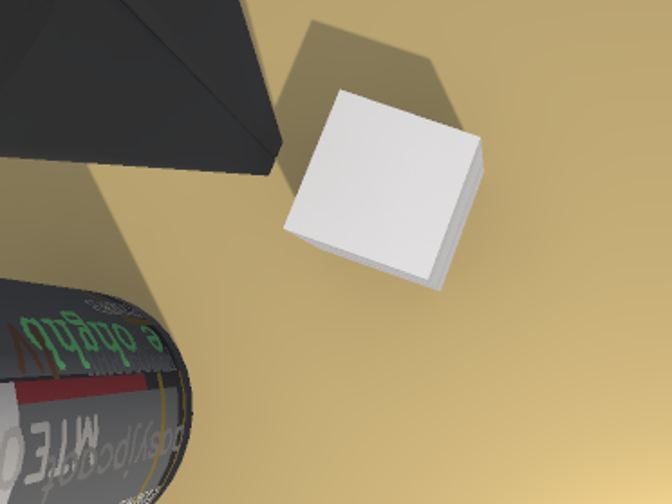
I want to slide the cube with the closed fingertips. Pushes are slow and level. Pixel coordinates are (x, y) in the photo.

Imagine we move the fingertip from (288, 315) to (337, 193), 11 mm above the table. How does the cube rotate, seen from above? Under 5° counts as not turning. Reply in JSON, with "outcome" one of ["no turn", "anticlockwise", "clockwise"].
{"outcome": "clockwise"}

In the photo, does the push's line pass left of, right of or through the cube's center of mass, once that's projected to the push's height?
Left of it
